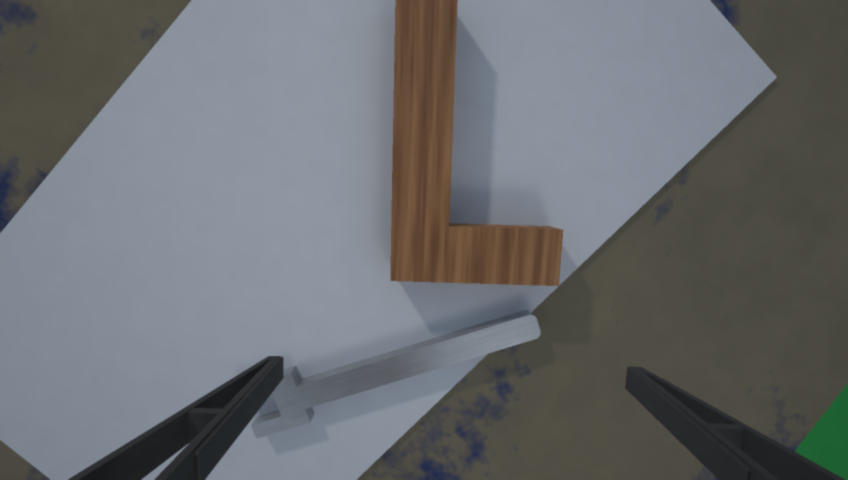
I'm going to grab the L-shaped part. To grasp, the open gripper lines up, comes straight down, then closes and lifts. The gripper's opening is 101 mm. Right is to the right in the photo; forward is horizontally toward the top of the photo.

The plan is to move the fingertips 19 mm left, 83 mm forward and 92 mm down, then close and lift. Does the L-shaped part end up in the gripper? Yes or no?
Yes
